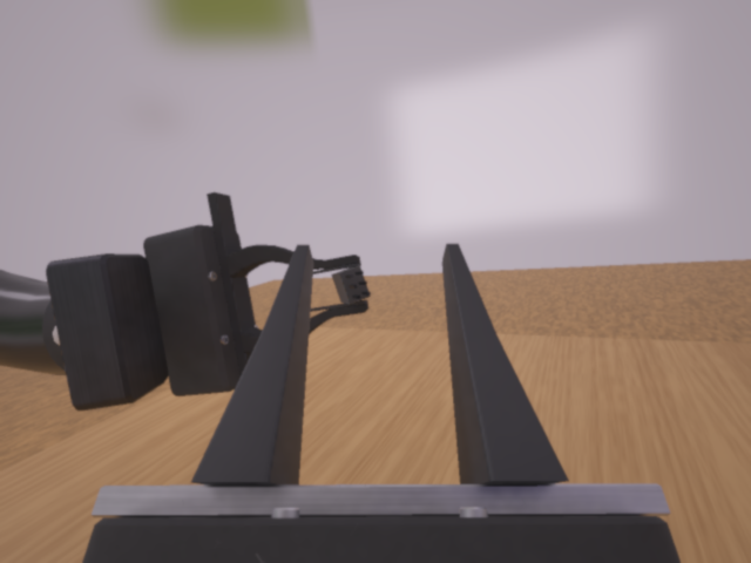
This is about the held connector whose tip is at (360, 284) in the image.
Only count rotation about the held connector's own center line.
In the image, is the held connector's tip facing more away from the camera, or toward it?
Toward
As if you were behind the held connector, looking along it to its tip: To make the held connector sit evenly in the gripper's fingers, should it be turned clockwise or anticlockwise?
Anticlockwise
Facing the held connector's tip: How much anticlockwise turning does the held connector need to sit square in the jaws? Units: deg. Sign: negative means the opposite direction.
-9
